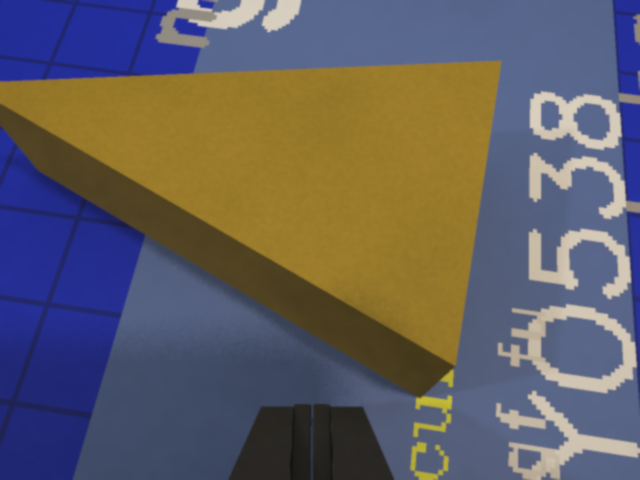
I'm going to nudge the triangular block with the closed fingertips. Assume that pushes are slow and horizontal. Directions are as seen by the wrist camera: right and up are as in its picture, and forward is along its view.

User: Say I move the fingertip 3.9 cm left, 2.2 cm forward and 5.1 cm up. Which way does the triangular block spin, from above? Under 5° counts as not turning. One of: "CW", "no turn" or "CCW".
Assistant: CW
